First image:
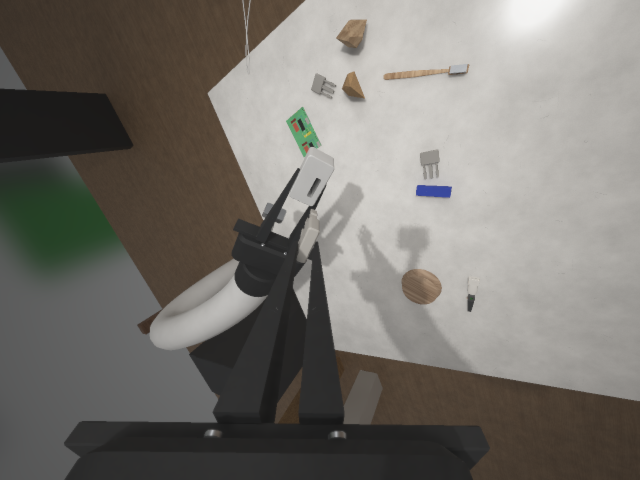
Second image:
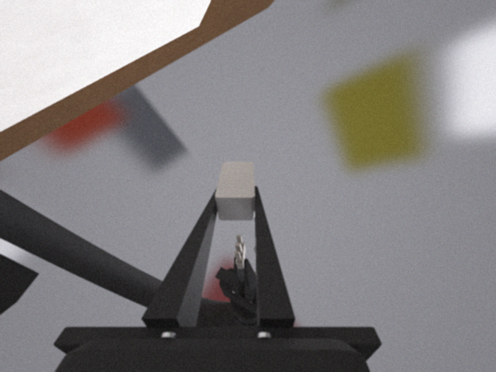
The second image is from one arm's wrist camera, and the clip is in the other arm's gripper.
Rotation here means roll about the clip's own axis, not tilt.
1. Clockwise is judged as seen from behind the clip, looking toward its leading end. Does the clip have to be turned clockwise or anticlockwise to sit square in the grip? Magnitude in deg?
23 deg anticlockwise

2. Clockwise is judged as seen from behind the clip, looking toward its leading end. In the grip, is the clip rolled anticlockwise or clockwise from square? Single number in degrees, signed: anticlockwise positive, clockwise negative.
-23

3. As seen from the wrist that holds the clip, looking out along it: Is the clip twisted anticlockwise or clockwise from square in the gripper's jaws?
Clockwise

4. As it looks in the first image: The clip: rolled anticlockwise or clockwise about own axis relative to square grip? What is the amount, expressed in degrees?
23 deg clockwise

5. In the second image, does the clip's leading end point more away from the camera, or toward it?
Toward
